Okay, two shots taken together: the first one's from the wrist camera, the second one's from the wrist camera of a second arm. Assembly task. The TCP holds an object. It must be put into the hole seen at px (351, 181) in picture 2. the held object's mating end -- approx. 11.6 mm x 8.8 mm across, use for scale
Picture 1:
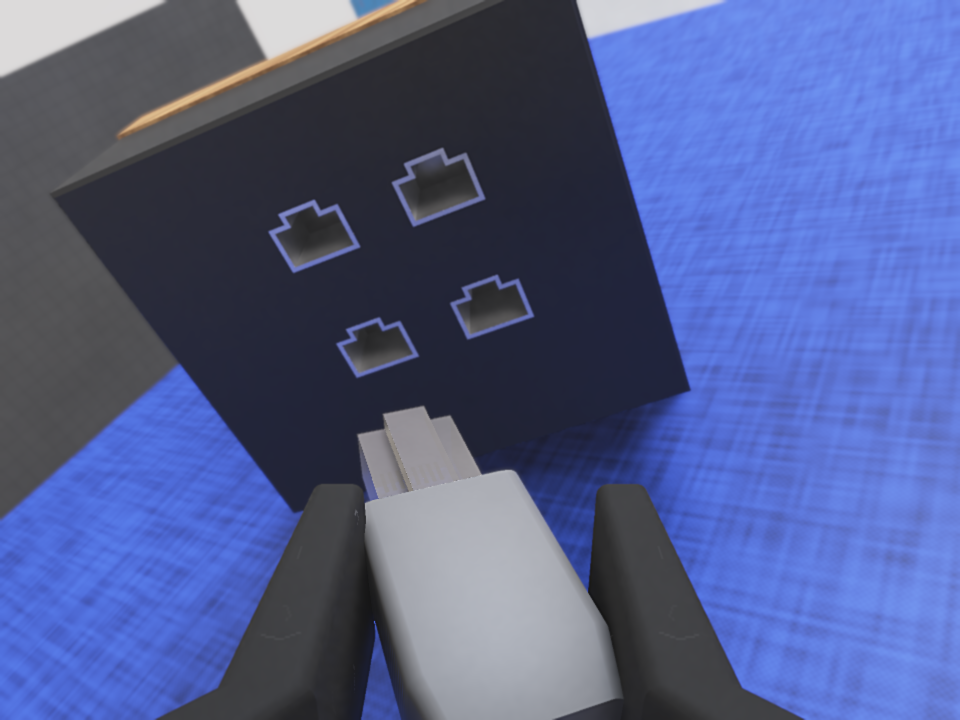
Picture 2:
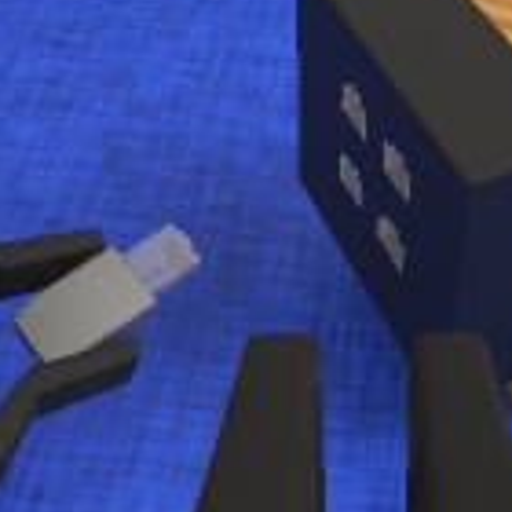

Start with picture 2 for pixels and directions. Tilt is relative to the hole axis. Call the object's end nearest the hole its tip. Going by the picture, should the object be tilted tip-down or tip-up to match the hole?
tip-down
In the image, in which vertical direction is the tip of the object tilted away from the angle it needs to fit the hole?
Up
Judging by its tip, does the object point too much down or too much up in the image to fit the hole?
up
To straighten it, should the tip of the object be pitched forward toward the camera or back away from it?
The tip should be pitched forward toward the camera.
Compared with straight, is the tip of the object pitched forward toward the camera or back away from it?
The tip is pitched back away from the camera.
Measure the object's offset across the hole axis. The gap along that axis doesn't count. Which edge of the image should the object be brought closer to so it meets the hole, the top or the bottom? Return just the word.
top
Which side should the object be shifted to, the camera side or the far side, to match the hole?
The far side, 22 mm.
